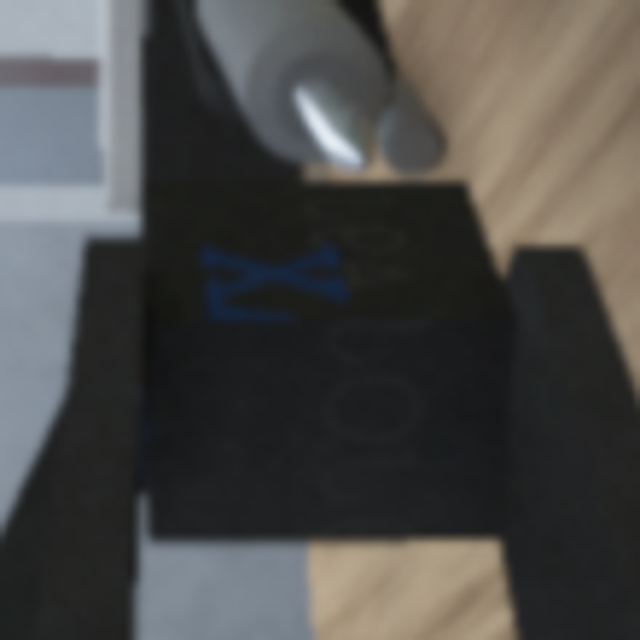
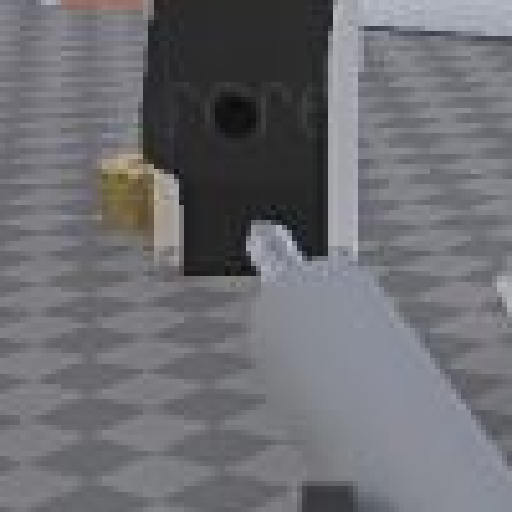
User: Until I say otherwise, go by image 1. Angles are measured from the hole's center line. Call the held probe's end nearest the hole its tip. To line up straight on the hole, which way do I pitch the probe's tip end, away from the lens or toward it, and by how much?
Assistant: Away from the lens, 11.8°
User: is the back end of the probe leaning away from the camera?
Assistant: yes
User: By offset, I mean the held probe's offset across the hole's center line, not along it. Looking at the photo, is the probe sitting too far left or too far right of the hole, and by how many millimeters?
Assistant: Too far right, 2.6 mm
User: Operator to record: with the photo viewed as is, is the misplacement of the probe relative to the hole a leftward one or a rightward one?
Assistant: Rightward
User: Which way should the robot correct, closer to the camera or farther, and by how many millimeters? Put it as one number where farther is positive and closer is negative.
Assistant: -3.3 mm
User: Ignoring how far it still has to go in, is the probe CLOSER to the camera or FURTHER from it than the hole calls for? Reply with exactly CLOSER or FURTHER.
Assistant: FURTHER
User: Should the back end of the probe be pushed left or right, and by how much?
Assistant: Right, 4.6°
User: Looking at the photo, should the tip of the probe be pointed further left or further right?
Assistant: It should be pointed further left.
